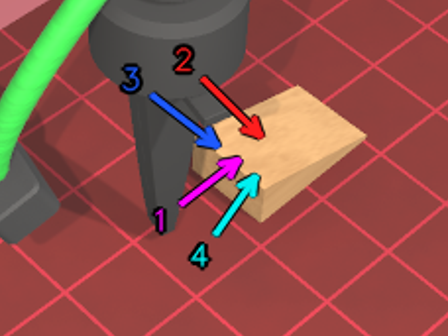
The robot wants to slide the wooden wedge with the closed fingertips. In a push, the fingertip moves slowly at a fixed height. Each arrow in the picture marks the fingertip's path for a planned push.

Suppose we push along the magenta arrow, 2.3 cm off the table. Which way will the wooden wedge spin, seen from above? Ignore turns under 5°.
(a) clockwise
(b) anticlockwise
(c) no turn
c
